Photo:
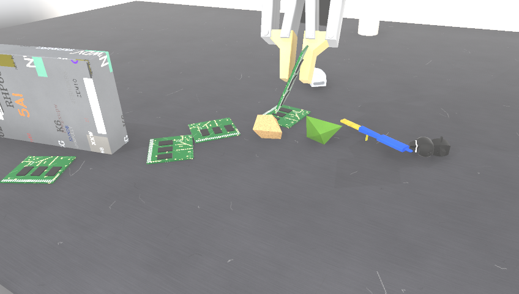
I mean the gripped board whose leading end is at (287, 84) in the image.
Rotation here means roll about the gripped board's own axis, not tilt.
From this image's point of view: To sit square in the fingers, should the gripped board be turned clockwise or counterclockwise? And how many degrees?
21.9° counterclockwise
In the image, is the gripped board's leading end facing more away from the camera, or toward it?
toward
